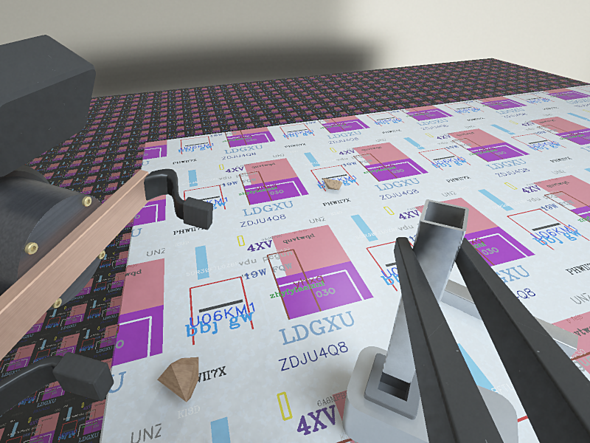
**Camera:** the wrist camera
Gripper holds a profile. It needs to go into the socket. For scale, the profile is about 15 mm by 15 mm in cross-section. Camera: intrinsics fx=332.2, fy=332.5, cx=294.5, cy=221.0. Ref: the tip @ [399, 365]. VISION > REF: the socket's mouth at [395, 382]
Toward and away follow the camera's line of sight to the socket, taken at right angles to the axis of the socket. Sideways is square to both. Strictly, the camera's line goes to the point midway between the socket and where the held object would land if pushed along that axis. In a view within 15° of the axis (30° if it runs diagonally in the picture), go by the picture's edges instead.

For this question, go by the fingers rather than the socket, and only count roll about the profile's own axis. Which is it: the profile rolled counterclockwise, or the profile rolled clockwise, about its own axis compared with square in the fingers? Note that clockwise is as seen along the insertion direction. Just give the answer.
clockwise

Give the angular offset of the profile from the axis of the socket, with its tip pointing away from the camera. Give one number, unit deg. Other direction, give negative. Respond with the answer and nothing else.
0.8
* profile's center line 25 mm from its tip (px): [407, 338]
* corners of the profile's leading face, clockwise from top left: [388, 348], [416, 359], [410, 383], [381, 371]
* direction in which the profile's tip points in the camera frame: [0.03, 0.79, 0.61]
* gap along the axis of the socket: 17 mm
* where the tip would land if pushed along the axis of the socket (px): [394, 381]
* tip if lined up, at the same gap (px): [400, 365]
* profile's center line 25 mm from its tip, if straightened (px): [407, 338]
